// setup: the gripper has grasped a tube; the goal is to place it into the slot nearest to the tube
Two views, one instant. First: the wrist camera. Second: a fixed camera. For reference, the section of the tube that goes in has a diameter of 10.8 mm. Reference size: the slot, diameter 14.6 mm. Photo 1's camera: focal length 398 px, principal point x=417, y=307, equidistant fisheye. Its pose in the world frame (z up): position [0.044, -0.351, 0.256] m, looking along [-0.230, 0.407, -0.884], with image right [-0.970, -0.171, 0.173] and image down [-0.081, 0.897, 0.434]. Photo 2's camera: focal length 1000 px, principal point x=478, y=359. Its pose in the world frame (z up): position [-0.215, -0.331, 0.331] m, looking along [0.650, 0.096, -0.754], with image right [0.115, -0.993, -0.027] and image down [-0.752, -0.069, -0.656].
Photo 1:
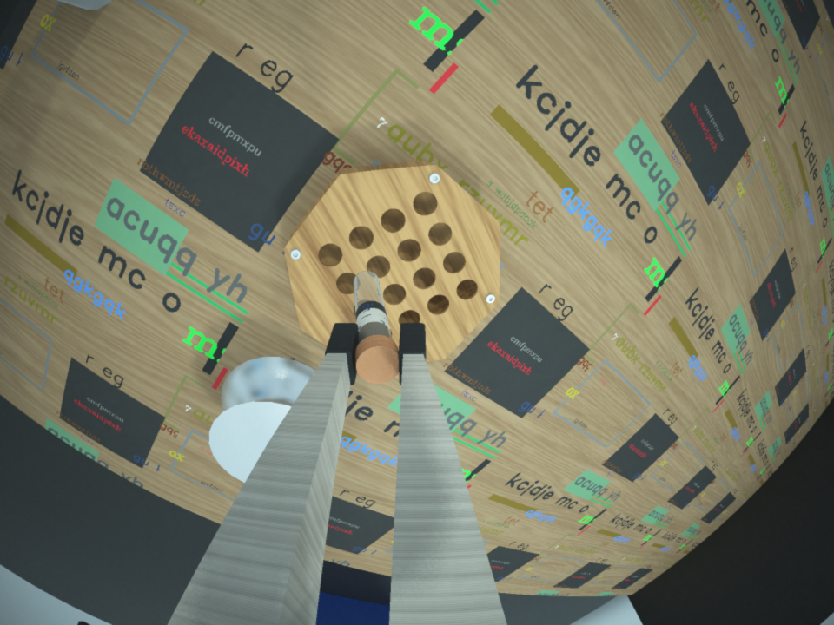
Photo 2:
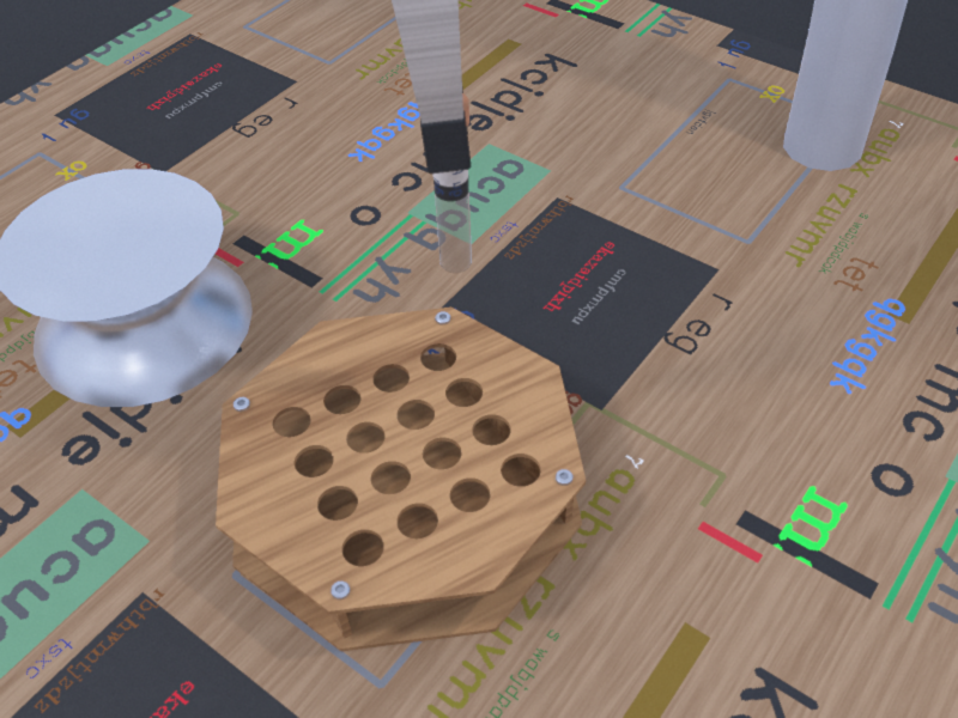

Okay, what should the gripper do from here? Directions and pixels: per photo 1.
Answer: It's lined up and straight, so guide it straight in.
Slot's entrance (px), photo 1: x=361, y=237
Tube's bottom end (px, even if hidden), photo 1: x=366, y=281
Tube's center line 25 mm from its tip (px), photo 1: x=369, y=307
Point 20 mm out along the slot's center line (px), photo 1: x=362, y=247
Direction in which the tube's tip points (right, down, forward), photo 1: [-0.17, -0.43, 0.88]
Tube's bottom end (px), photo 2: x=456, y=263
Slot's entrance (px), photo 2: x=464, y=392
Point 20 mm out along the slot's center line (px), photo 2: x=462, y=358
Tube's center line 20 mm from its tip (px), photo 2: x=453, y=217
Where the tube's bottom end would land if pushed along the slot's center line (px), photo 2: x=463, y=390
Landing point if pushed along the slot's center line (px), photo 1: x=359, y=238
